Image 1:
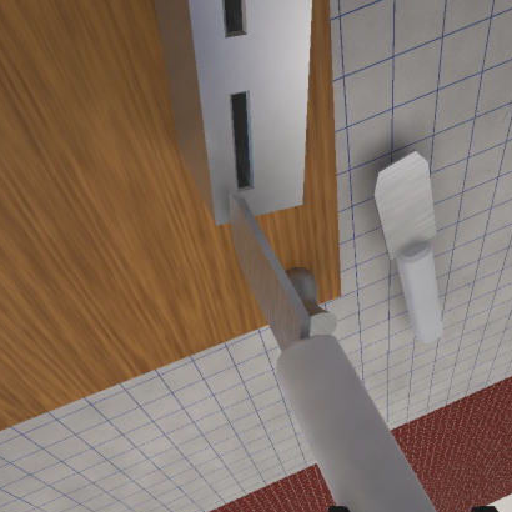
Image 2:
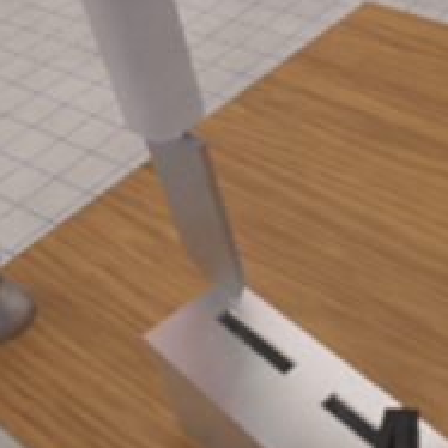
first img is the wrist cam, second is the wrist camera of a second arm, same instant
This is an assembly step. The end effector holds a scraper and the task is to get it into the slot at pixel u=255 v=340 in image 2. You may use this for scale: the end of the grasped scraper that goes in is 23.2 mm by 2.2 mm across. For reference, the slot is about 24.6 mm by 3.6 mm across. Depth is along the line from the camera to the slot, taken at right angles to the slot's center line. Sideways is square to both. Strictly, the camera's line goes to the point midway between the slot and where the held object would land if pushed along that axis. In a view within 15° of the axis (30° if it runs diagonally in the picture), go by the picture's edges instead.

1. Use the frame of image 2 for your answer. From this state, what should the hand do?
Shift the scraper 4.6 mm right and 19.0 mm towards the camera. Then push it straight in.
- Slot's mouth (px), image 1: (242, 145)
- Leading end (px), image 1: (232, 216)
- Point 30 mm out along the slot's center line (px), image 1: (287, 217)
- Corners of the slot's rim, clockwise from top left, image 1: (232, 96), (246, 93), (251, 186), (239, 189)
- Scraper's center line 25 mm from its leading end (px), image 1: (264, 278)
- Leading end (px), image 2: (220, 285)
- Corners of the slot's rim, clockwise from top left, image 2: (217, 318), (228, 310), (295, 363), (284, 373)
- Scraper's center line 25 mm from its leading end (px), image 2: (196, 211)
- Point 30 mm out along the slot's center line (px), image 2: (231, 251)
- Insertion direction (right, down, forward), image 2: [0.06, 0.74, 0.67]
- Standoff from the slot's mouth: 1.7 mm
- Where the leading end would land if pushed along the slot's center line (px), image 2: (221, 290)
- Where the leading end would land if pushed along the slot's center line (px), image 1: (230, 213)
